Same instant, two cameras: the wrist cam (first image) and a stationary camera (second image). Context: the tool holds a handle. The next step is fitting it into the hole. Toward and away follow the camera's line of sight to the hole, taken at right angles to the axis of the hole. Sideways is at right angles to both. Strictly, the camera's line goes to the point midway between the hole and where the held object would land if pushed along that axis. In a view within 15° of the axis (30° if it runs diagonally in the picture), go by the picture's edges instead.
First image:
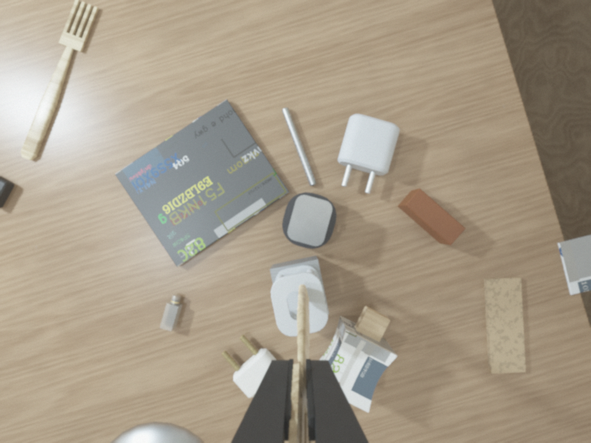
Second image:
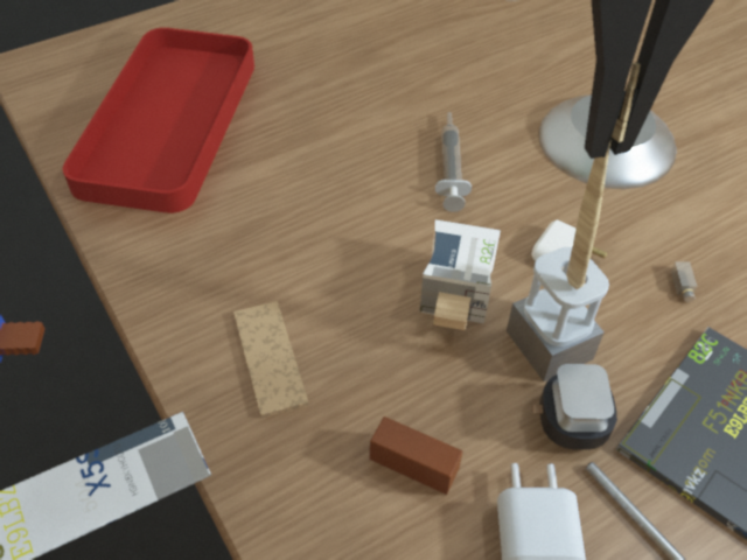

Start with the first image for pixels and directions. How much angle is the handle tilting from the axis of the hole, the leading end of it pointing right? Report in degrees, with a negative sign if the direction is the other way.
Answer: 1

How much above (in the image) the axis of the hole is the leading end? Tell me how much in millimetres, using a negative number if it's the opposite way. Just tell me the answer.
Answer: 9.1

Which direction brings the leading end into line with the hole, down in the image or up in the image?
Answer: Down

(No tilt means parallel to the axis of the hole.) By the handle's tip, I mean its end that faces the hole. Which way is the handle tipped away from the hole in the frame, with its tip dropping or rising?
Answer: rising

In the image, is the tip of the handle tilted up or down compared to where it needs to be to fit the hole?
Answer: up

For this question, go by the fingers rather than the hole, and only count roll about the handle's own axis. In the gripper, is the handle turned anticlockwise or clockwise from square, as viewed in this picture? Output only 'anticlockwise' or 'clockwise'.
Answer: anticlockwise

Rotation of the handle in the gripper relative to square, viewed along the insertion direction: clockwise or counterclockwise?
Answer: Counterclockwise
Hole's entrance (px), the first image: [296, 305]
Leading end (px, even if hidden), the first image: [303, 291]
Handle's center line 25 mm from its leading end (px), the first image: [303, 307]
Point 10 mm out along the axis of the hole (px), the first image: [296, 310]
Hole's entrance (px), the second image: [574, 272]
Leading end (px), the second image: [573, 285]
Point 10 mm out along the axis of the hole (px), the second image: [578, 260]
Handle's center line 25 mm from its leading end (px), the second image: [581, 249]
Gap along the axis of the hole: 1.4 mm
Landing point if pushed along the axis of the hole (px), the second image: [573, 287]
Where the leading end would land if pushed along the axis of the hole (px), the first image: [303, 291]

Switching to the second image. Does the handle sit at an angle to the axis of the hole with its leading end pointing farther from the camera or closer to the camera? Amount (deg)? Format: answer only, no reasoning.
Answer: 7 degrees closer

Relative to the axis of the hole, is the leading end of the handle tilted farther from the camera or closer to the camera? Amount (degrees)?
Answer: 7 degrees closer
